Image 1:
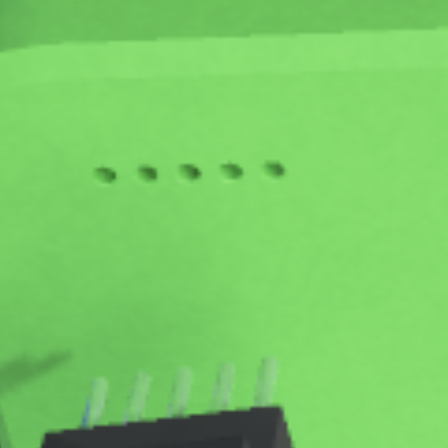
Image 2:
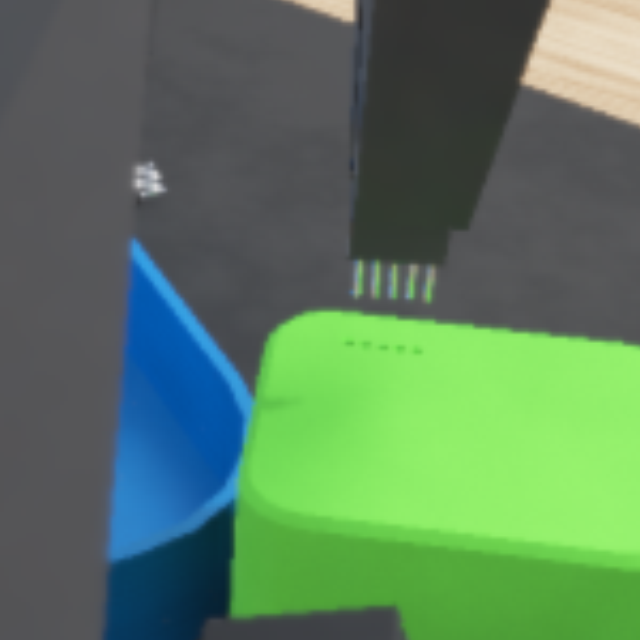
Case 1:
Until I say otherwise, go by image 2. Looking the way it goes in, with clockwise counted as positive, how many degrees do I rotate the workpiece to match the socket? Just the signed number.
+7
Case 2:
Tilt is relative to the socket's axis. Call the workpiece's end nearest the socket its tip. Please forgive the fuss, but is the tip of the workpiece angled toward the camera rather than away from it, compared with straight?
Yes
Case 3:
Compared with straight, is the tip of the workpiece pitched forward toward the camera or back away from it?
The tip is pitched forward toward the camera.
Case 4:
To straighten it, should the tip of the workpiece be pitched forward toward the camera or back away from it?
The tip should be pitched back away from the camera.
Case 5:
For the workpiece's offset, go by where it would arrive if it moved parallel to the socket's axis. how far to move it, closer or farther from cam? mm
farther, 4.4 mm
